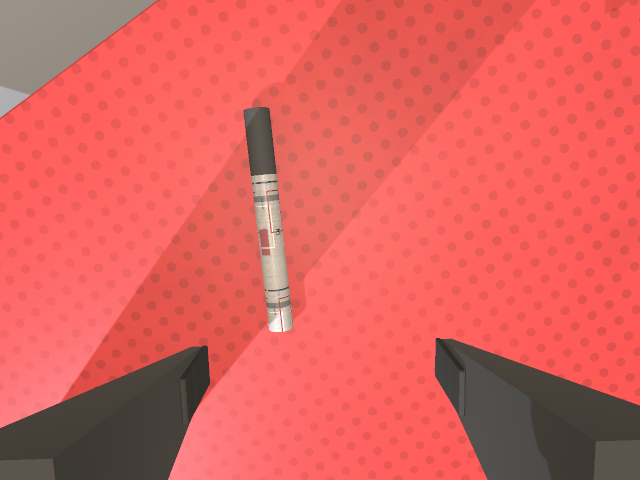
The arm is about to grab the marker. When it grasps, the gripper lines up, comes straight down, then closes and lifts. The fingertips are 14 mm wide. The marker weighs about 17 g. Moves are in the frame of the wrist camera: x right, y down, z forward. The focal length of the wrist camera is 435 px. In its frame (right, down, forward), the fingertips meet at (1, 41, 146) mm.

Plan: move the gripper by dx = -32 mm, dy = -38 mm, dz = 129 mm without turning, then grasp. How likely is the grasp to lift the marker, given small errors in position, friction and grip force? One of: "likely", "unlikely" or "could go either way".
could go either way
